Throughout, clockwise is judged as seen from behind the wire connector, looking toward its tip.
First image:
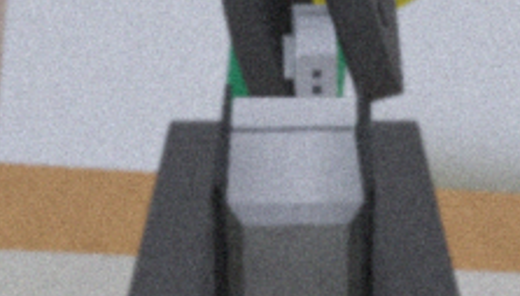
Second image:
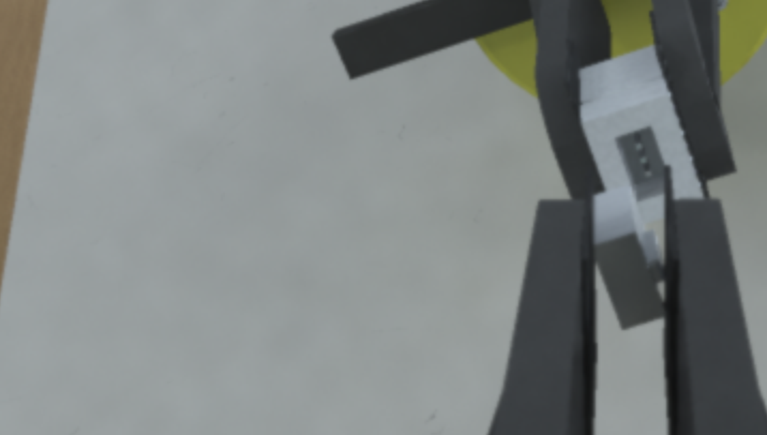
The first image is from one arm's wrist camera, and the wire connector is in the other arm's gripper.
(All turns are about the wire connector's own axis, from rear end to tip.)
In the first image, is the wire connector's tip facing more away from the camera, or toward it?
toward

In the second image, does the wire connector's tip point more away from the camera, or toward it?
away

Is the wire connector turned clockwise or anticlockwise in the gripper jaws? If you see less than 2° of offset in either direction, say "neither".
anticlockwise
